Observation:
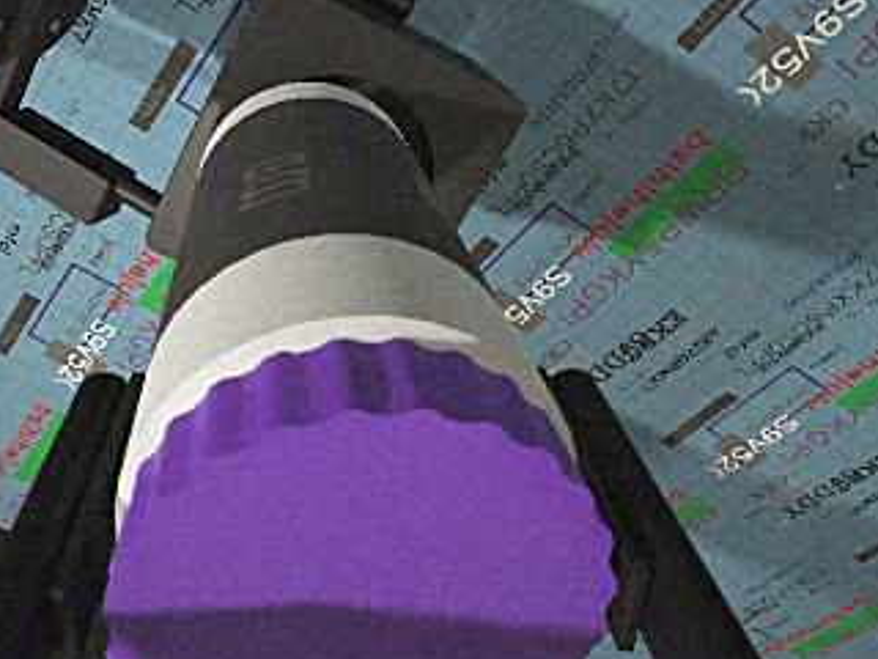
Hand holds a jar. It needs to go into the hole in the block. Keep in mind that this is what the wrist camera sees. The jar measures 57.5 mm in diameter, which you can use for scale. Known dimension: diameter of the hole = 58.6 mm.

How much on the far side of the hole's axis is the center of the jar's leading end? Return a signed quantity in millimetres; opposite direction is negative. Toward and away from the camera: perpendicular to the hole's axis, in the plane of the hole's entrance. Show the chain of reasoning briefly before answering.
Leading end at (307, 184), hole at (333, 174)
Gap along the axis ≈ 11.7 mm
Pushed straight in, it lands at (306, 169)
Its miss has a component of 8.1 px towards the camera
Scale that way ≈ 3.27 px/mm
Offset = 8.1 / 3.27 = 2.5 mm
So: -2.5
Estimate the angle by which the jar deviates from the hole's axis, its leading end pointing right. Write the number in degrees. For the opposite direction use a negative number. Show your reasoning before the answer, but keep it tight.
Leading end at (307, 184)
50 mm back along its center line: (319, 270)
If it were straight, that would be at (313, 271)
The difference has a component of 6.4 px right
At about 4.83 px/mm, that's 6.4 / 4.83 = 1.3 mm
Its rear end leans asin(1.3 / 50) = 1° that way, so its leading end points left
So: -1
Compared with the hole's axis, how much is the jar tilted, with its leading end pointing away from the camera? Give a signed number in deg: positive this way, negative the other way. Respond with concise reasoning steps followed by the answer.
If it were straight, the jar would be seen about 21° from end-on
It's seen about 21° from end-on
Its rear end leans 21 - 21 = 0°
So: 0
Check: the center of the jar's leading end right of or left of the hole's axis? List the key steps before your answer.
Leading end at (307, 184), hole at (333, 174)
Gap along the axis ≈ 11.7 mm
Pushed straight in, it lands at (306, 169)
Its miss has a component of 26.2 px left
Scale that way ≈ 3.48 px/mm
Offset = 26.2 / 3.48 = 7.5 mm
So: left
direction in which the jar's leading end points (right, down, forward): [-0.10, -0.34, 0.94]
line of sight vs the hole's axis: 21 degrees
